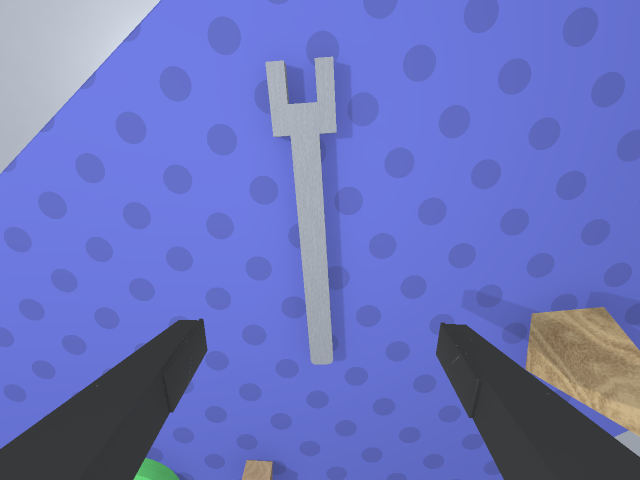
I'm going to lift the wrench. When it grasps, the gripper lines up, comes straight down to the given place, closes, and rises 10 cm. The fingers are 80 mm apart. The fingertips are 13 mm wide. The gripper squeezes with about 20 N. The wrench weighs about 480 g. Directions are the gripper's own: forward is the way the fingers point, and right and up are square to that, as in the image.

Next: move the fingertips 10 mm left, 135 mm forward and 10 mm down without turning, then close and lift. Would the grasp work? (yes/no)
yes

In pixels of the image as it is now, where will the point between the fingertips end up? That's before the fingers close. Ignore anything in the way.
[309, 241]

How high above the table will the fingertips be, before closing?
6 mm
